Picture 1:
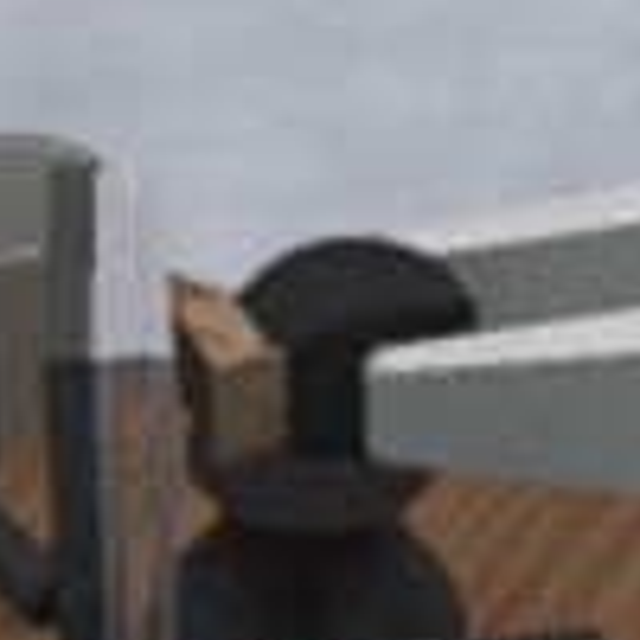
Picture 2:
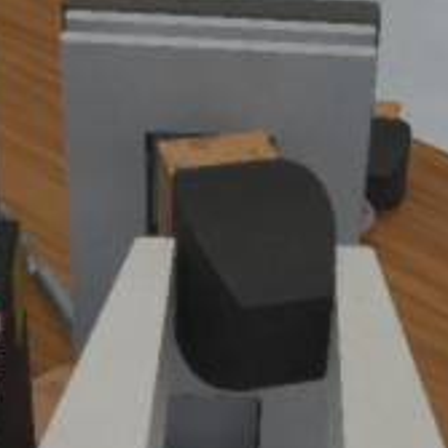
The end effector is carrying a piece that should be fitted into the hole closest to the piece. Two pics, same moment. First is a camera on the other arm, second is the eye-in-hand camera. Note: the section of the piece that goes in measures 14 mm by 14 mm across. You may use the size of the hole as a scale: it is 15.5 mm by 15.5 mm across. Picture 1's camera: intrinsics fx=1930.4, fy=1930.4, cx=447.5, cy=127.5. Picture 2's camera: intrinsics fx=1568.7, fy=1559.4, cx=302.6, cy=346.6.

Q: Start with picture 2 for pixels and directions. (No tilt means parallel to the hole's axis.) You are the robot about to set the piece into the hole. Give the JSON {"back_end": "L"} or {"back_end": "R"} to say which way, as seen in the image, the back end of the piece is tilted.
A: {"back_end": "R"}

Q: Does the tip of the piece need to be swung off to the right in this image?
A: Yes.

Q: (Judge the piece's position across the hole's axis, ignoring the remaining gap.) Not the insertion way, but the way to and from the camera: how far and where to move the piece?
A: 3.3 mm farther from the camera

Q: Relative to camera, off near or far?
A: Near

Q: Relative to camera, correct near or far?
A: Far
